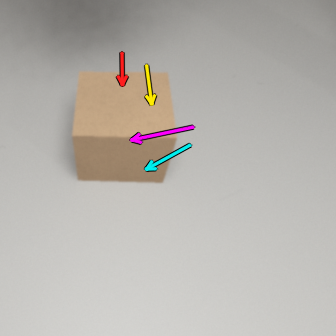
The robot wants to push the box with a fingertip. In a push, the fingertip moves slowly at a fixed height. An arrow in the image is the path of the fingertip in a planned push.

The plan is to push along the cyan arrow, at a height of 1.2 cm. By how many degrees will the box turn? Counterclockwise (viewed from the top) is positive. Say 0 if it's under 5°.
-38

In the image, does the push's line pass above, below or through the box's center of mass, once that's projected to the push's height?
Below it

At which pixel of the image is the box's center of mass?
(121, 128)

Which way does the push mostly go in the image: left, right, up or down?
left
